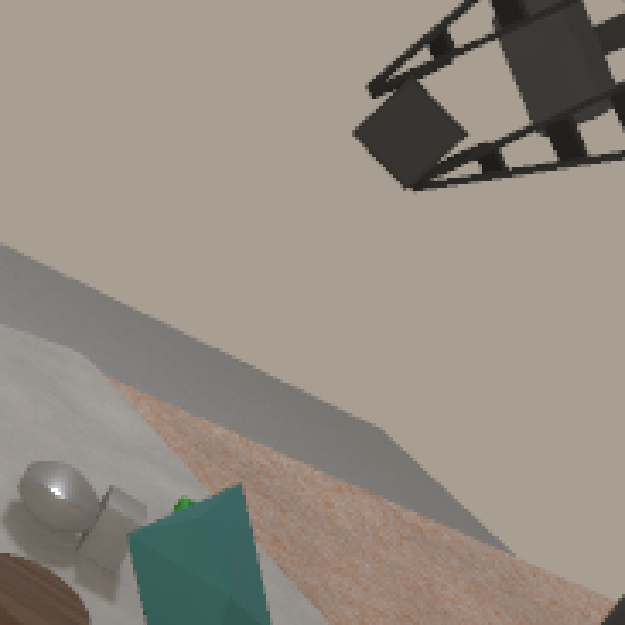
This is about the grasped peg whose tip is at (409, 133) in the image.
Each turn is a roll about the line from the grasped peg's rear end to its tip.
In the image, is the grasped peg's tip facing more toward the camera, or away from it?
Toward

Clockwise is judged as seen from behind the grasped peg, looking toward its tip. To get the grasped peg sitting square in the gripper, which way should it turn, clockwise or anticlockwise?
Anticlockwise

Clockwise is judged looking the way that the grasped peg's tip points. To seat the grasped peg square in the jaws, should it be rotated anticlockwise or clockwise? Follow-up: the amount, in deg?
19° anticlockwise
